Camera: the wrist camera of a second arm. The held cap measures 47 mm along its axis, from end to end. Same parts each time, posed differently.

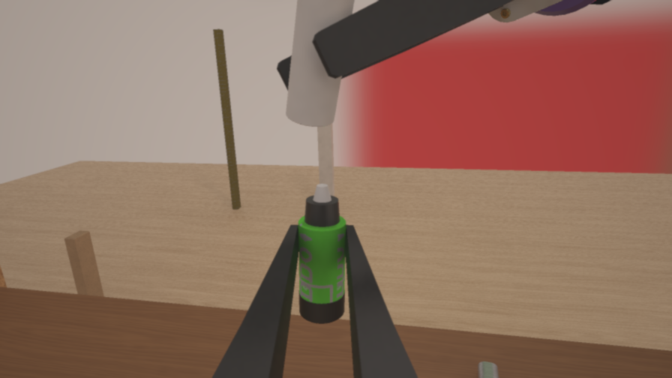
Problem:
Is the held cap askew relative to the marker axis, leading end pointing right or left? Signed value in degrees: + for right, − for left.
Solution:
-7.8
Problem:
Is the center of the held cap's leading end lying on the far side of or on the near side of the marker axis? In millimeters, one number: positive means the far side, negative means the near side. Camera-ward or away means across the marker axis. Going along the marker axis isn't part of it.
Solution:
-2
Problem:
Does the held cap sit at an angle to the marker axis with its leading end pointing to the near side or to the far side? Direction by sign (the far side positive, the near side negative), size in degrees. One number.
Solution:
14.3
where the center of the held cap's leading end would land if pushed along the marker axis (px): [310, 187]
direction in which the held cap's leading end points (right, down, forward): [-0.16, 0.84, 0.51]
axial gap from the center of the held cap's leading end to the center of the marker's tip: 26 mm

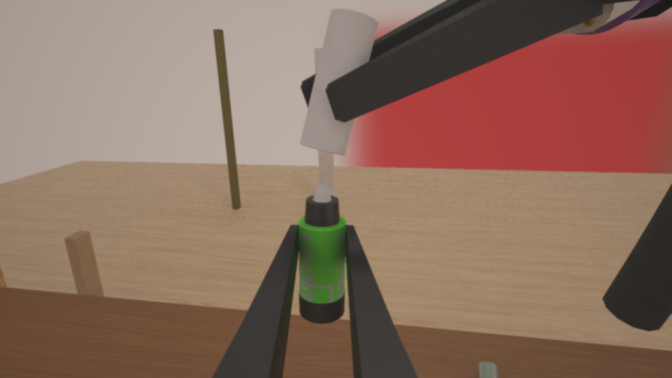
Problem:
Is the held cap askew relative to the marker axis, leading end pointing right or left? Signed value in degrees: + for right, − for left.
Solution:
-13.5
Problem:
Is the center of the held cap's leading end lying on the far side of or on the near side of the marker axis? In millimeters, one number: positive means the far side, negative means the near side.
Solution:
0
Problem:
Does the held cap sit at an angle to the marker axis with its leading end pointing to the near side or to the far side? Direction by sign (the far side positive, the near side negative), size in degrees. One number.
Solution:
-8.9
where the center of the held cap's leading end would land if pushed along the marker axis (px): [322, 185]
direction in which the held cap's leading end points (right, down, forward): [-0.24, 0.96, 0.14]
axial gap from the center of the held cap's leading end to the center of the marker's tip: 14 mm

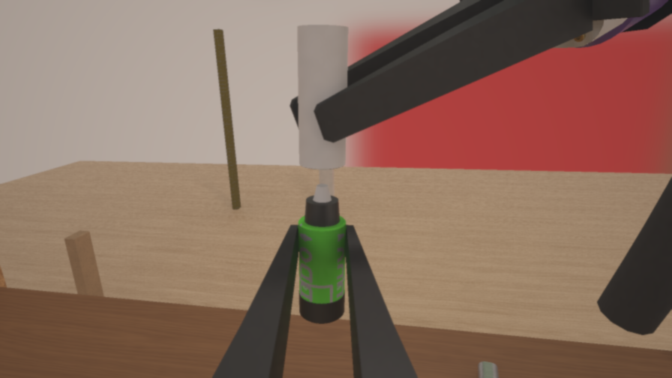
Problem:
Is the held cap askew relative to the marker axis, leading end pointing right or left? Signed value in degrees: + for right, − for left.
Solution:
0.0
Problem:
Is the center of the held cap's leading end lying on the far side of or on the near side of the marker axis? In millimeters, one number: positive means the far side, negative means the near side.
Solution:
0
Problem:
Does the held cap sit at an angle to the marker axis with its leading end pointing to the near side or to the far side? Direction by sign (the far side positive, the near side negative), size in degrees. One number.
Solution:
0.0
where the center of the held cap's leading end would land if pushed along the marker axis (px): [322, 185]
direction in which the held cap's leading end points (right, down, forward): [-0.01, 0.95, 0.30]
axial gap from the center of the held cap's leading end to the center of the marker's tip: 8 mm

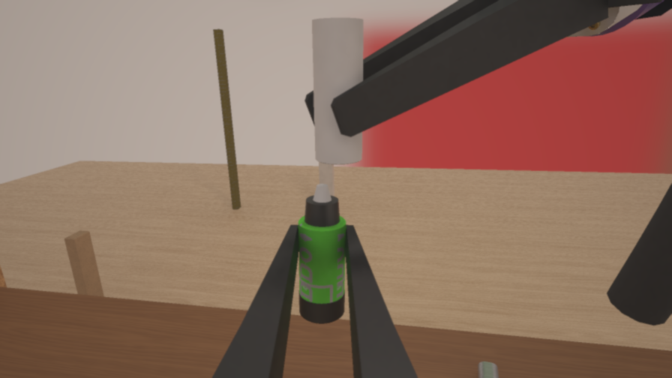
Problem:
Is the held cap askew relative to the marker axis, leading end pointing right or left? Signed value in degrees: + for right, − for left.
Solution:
1.3
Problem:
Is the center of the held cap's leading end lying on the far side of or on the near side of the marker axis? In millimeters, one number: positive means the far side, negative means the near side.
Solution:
-1
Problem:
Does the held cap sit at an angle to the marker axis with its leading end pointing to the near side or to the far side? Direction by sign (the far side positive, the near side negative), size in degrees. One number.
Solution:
0.4
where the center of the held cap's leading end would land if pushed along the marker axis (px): [338, 186]
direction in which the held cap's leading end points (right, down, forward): [0.01, 0.95, 0.31]
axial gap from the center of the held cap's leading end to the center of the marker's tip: 10 mm

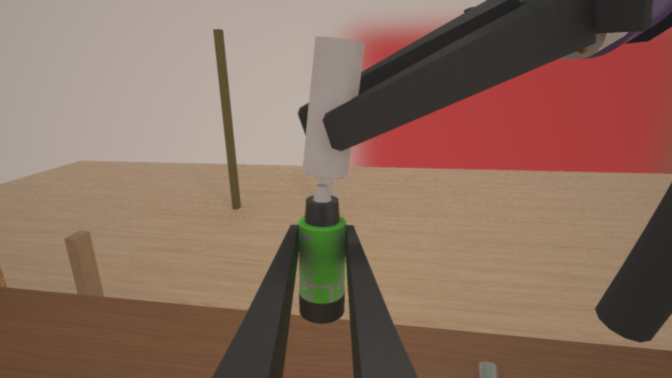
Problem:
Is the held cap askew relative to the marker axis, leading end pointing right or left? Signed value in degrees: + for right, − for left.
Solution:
-6.0
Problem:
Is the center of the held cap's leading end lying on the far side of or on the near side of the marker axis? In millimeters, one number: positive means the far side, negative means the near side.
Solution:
1
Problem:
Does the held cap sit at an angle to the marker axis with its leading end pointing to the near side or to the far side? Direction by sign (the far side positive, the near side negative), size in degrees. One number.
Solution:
0.0
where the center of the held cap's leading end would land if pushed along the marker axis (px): [325, 184]
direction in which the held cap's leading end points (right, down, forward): [-0.12, 0.95, 0.29]
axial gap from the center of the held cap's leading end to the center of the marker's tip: 5 mm

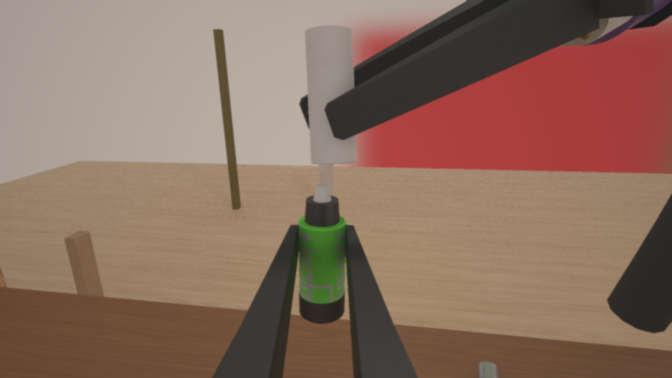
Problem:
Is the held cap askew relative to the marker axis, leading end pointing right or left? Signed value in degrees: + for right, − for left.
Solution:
2.9
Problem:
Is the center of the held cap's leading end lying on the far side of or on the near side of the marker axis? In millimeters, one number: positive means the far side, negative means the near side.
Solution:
2
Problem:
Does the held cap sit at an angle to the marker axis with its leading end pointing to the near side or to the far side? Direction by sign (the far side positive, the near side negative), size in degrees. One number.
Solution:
-9.9
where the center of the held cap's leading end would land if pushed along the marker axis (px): [333, 183]
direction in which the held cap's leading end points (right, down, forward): [0.04, 0.99, 0.13]
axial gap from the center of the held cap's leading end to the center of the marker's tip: 8 mm

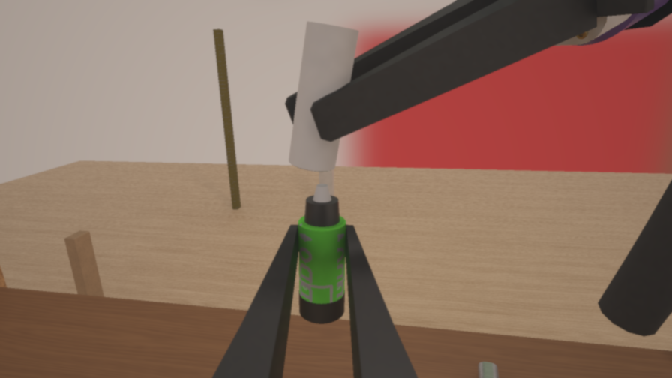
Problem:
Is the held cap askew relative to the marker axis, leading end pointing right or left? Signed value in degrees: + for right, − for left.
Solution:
-8.6
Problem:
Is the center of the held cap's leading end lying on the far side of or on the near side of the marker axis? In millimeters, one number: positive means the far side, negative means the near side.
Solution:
-2
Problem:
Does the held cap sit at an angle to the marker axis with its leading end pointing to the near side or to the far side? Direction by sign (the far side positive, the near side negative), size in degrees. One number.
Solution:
3.1
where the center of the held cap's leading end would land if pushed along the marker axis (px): [312, 187]
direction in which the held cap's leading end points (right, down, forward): [-0.17, 0.93, 0.34]
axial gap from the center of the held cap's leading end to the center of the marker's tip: 9 mm

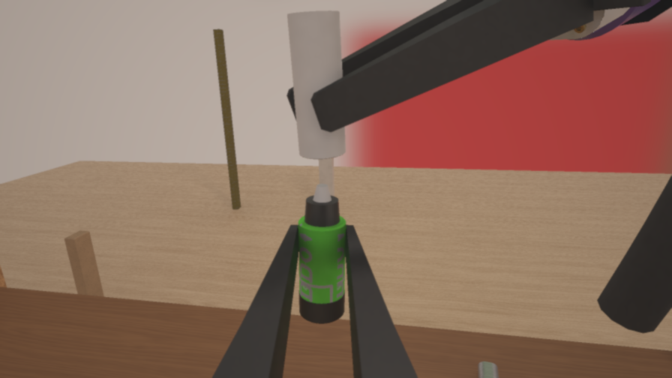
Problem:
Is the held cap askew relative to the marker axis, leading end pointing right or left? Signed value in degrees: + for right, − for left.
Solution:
3.9
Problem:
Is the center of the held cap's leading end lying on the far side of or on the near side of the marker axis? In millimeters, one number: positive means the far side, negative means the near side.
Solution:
0
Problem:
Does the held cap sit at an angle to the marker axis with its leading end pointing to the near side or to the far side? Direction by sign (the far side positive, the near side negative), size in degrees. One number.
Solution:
2.9
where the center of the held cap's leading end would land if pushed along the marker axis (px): [322, 185]
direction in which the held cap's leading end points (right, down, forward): [0.05, 0.94, 0.35]
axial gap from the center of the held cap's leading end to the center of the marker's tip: 12 mm
